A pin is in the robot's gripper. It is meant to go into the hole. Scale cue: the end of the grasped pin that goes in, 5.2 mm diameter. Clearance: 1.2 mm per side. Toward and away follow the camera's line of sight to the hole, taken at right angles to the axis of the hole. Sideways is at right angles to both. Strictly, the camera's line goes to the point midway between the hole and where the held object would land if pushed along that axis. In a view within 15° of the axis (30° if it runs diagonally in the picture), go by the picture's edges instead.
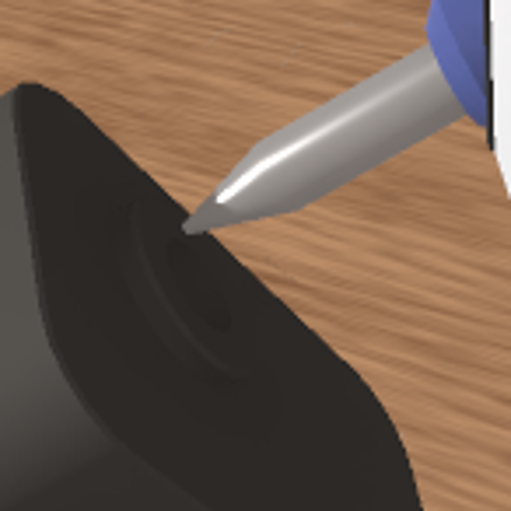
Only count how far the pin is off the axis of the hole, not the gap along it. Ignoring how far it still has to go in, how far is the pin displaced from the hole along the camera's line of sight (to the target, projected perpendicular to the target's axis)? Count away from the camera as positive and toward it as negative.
-3 mm

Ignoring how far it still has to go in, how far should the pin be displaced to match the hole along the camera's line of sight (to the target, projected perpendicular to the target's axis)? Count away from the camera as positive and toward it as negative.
+3 mm

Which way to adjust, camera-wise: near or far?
Far.

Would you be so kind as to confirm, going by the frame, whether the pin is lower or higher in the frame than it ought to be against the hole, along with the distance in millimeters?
Higher, 4 mm

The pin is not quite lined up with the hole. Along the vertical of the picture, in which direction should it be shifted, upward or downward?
Downward

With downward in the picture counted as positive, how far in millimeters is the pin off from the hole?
-4 mm
